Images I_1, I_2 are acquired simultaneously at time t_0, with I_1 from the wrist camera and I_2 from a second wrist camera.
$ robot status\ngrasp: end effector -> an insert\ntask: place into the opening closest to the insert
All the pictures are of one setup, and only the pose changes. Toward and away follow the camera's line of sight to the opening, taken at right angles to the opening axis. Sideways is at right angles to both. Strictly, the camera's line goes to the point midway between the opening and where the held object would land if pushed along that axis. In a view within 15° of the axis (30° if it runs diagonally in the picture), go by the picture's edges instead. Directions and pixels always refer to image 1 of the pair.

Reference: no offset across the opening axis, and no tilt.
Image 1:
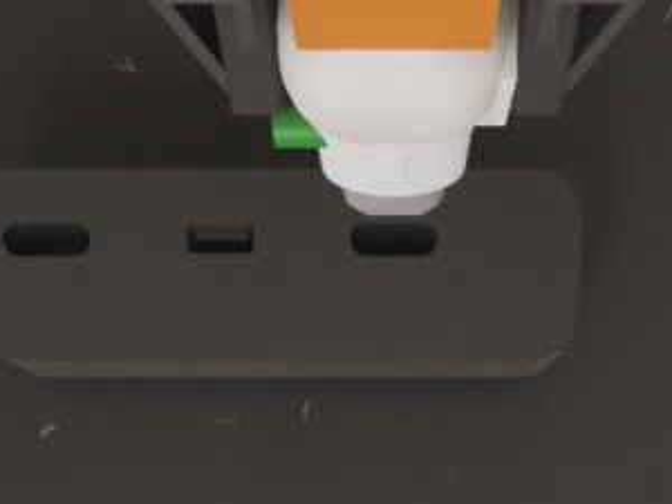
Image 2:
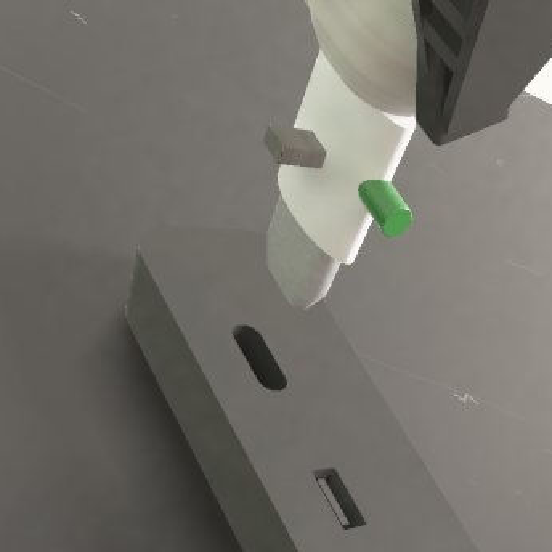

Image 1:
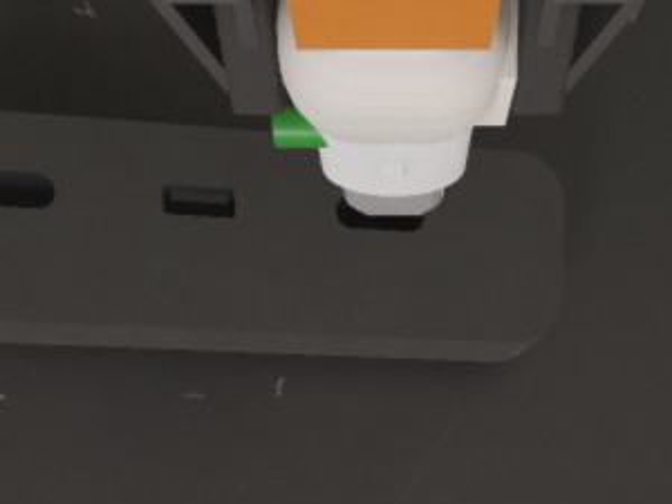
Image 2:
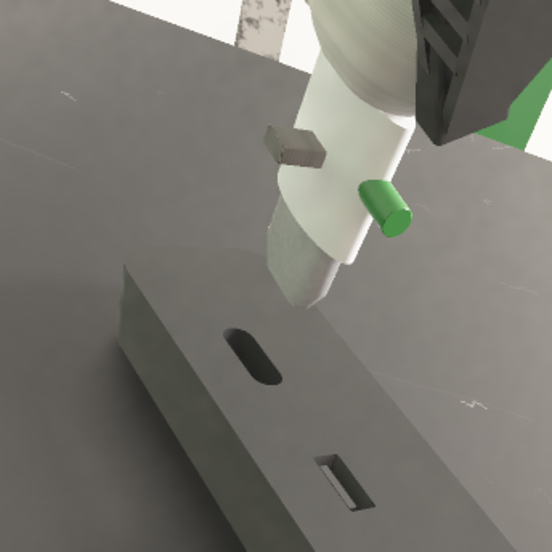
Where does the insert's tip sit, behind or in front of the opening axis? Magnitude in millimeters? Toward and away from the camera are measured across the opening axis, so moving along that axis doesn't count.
In front, 3 mm

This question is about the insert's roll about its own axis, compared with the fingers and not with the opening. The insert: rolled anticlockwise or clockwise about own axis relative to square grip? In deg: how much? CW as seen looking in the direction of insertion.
0°

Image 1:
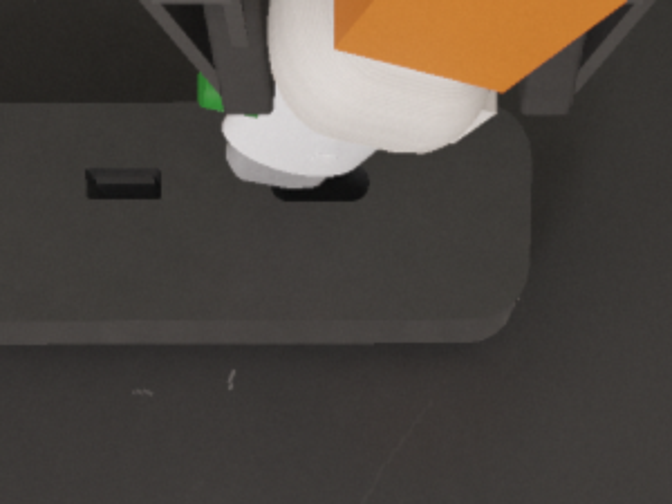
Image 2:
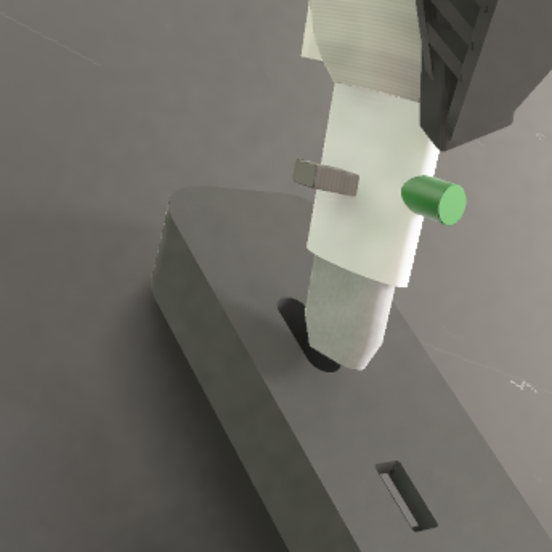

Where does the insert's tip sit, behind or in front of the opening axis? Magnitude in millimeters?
Behind, 2 mm

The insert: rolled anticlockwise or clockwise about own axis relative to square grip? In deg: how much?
Clockwise, 1°
